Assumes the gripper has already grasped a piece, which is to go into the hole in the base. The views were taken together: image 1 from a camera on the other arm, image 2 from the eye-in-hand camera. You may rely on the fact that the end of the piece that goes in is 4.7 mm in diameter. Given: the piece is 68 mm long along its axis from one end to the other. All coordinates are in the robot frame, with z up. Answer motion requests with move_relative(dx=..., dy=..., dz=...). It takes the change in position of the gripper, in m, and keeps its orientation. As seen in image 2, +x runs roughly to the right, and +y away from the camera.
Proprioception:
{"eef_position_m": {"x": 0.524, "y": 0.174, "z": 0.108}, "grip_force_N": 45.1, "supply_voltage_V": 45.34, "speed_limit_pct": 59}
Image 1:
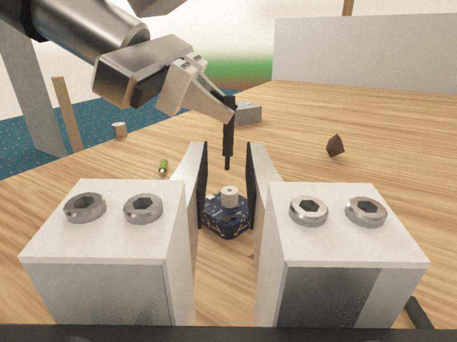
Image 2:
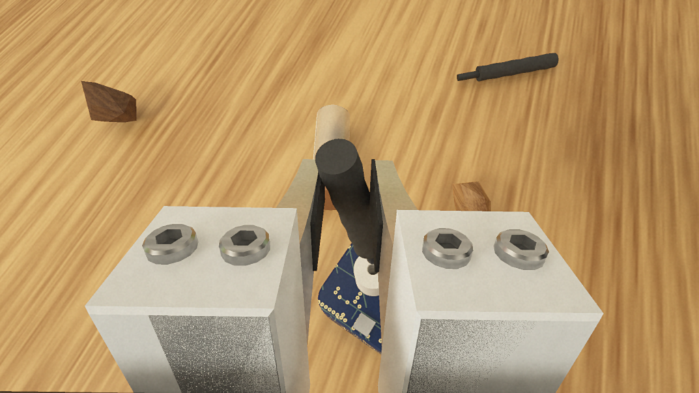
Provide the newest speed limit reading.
59%
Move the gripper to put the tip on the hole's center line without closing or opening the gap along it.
move_relative(dx=0.000, dy=0.002, dz=0.000)
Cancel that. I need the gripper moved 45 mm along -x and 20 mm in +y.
move_relative(dx=-0.045, dy=0.020, dz=0.000)
